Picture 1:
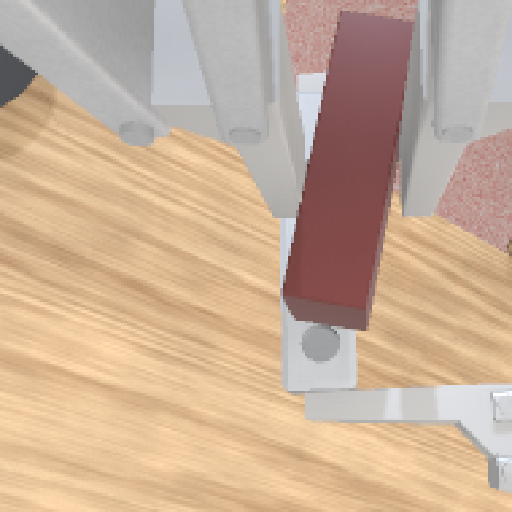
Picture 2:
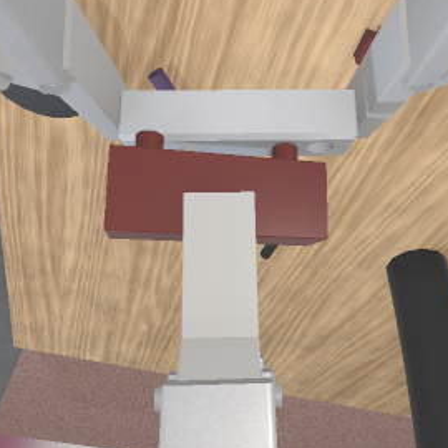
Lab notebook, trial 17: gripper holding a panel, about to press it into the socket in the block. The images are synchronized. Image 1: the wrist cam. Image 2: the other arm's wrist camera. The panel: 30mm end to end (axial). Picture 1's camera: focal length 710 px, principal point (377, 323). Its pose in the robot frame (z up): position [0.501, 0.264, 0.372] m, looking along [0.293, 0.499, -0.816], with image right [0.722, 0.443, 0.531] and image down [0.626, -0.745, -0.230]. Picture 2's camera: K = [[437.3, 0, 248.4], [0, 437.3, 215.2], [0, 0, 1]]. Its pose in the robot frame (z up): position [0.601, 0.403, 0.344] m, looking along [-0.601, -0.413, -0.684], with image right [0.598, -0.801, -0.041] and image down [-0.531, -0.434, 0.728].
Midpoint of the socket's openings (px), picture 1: (318, 257)
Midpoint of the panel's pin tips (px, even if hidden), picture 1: (356, 206)
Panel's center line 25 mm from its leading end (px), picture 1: (353, 162)
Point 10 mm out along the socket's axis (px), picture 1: (316, 245)
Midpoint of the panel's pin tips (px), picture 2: (219, 140)
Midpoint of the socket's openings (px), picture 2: (257, 148)
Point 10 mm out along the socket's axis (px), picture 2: (258, 177)
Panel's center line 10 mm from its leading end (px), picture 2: (218, 173)
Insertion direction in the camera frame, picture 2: [-0.02, -0.98, 0.22]
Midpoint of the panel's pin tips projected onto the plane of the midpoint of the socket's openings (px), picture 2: (219, 136)
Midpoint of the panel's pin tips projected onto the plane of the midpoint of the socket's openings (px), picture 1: (356, 208)
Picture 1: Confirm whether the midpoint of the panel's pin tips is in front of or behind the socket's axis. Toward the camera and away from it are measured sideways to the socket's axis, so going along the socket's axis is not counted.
Behind
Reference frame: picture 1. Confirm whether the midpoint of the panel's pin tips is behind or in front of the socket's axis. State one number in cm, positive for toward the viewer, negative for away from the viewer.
-1.1
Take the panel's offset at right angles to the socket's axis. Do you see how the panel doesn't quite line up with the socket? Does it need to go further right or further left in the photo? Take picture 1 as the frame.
It needs to go further left.
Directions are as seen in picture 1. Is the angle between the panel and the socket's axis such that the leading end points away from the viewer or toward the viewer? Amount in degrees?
Toward, 1.5°
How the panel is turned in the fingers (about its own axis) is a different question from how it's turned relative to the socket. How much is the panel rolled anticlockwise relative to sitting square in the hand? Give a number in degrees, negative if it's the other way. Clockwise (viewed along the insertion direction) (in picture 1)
-11.3
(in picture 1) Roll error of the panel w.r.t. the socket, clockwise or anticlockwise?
Clockwise
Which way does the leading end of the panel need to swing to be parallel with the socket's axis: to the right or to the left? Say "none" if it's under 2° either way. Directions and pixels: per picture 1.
none
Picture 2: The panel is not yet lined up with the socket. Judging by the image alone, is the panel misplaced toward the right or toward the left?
Toward the left
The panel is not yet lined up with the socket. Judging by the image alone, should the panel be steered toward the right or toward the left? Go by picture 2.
Toward the right
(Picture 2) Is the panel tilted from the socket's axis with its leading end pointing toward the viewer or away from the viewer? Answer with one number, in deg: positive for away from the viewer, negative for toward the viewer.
-1.6
